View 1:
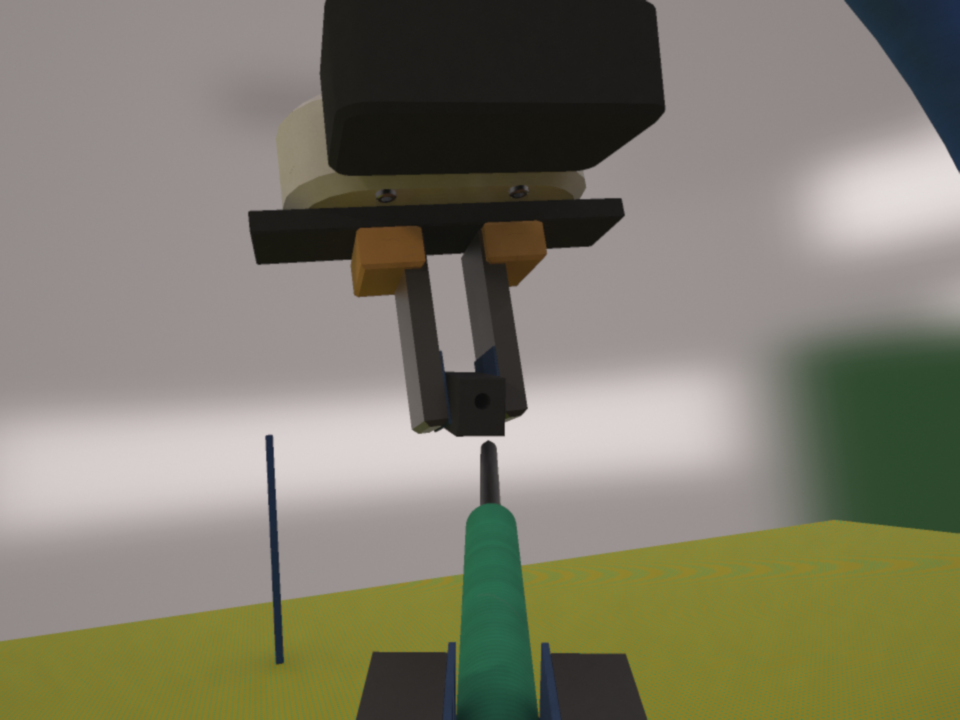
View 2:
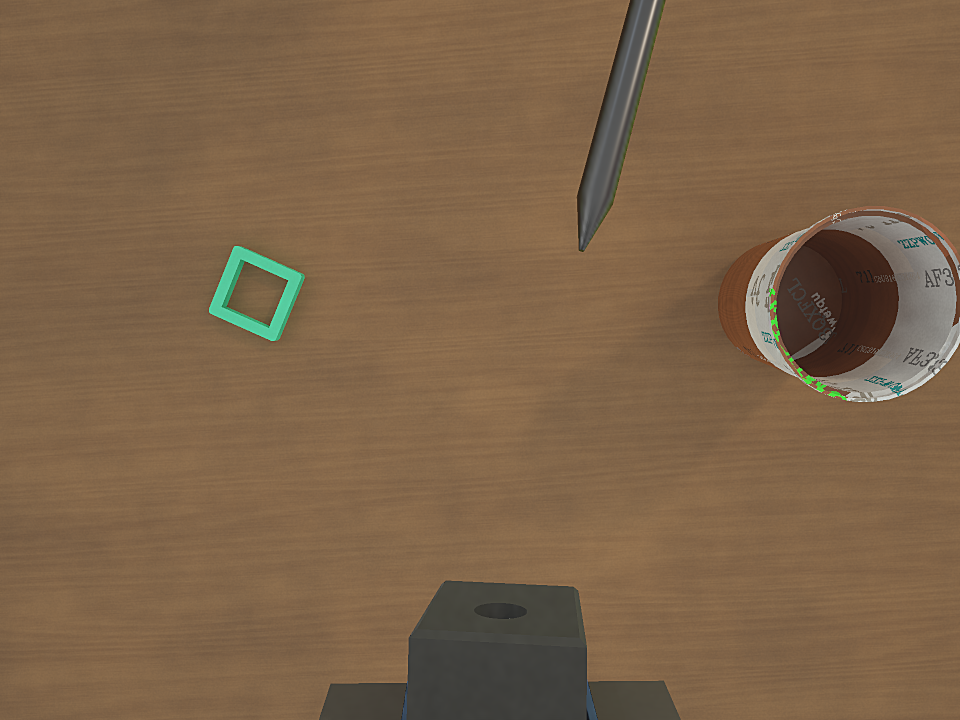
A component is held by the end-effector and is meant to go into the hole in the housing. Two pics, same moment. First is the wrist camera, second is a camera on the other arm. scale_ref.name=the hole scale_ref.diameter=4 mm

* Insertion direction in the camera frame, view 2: [-0.02, 1.00, -0.06]
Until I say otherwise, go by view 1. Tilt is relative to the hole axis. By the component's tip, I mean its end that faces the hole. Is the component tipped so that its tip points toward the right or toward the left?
Its tip points toward the right.
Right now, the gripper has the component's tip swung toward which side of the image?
Right
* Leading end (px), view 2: [581, 250]
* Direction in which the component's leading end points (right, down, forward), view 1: [0.00, -0.20, 0.98]
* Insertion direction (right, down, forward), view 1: [-0.24, -0.04, 0.97]
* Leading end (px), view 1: [488, 441]
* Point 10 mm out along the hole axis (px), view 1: [493, 405]
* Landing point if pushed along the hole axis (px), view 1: [457, 423]
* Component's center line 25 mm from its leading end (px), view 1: [490, 491]
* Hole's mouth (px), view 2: [500, 610]
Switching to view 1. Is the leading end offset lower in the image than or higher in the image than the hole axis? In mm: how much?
5.0 mm lower
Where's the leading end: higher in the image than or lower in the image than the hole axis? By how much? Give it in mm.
5.0 mm lower
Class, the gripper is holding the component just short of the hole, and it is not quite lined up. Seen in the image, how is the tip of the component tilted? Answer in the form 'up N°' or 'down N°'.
up 10°
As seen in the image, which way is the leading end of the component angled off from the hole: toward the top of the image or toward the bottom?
top
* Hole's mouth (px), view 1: [482, 401]
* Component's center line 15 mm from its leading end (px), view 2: [622, 97]
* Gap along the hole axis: 28.5 mm
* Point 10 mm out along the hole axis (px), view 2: [503, 476]
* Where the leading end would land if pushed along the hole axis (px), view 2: [577, 595]
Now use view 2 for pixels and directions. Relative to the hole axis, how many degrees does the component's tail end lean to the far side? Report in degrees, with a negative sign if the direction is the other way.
10
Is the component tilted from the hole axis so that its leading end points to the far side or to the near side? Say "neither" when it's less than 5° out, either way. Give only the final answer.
Near side
